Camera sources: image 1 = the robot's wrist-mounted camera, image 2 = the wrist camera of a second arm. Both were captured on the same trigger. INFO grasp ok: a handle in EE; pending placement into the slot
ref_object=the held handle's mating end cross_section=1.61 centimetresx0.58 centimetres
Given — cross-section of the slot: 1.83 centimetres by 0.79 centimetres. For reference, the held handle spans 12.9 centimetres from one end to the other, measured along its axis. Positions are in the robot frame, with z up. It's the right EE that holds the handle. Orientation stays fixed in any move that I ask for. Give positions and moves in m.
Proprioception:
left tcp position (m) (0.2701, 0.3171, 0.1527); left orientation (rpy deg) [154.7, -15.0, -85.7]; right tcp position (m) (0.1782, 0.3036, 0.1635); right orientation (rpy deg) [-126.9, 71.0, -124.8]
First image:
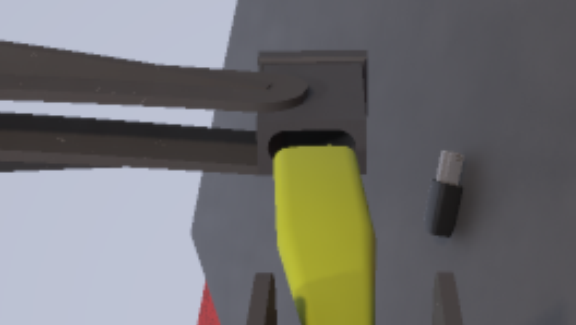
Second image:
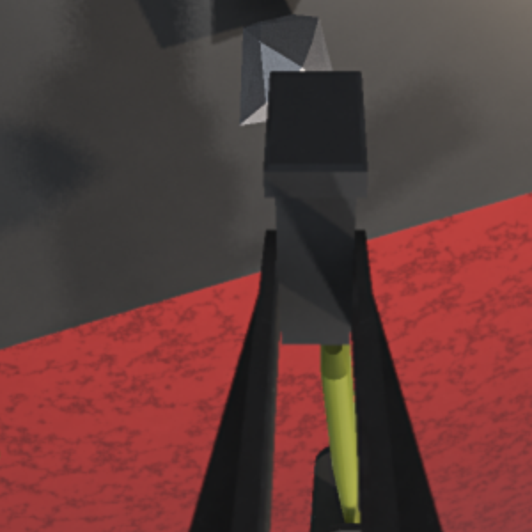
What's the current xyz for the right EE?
(0.1782, 0.3036, 0.1635)

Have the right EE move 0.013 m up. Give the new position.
(0.1782, 0.3036, 0.1765)
